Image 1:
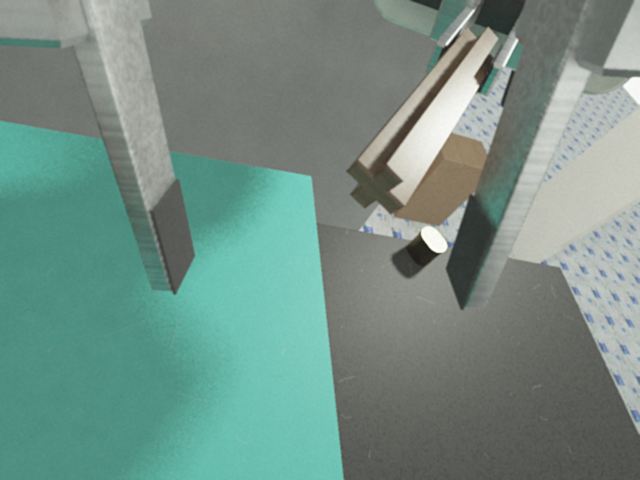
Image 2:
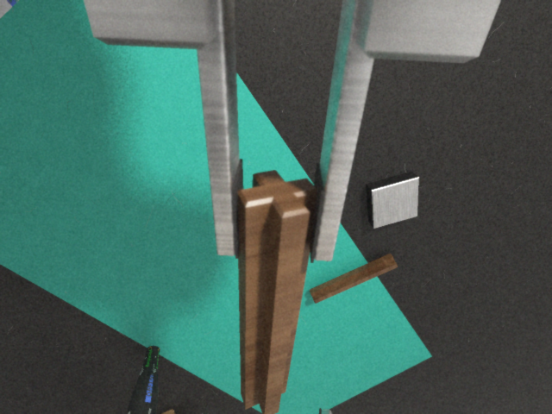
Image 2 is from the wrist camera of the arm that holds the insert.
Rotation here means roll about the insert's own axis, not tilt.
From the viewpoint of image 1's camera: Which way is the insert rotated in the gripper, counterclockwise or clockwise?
Clockwise
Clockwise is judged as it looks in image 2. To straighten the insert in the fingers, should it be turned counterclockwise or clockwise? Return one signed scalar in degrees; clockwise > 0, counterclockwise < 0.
25
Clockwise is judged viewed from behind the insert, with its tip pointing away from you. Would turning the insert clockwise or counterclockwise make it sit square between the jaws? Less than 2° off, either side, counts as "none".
Clockwise
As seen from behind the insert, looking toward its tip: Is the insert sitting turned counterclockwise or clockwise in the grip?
Counterclockwise
